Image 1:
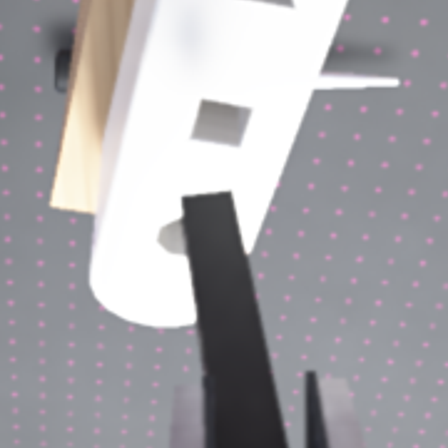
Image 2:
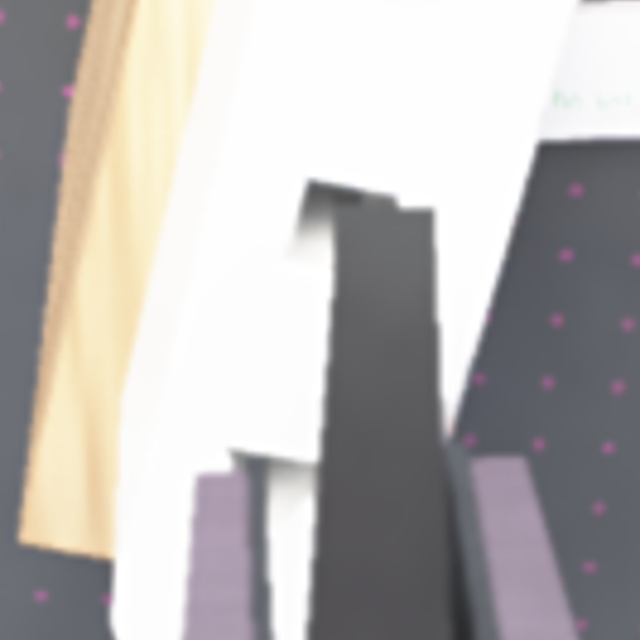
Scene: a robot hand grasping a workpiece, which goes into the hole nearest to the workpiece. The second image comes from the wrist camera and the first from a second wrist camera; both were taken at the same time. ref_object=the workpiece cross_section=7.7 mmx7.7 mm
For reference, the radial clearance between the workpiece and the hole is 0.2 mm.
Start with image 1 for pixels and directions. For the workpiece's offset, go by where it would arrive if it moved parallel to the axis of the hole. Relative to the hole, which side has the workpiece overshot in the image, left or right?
Left
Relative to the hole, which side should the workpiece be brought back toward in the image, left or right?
Right
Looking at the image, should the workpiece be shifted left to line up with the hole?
No
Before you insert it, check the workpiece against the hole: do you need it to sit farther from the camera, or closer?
Closer
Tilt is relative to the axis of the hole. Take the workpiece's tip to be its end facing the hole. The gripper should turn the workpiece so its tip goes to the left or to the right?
So the tip goes to the right.
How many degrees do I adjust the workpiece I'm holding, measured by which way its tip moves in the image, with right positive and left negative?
6°
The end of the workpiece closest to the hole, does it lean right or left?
It leans left.
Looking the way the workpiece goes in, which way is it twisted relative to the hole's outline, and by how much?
Counterclockwise, 16°
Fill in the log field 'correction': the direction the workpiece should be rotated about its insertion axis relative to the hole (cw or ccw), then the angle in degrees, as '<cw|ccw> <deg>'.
cw 16
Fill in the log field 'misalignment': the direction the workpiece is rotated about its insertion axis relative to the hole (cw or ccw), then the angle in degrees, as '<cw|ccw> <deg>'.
ccw 16
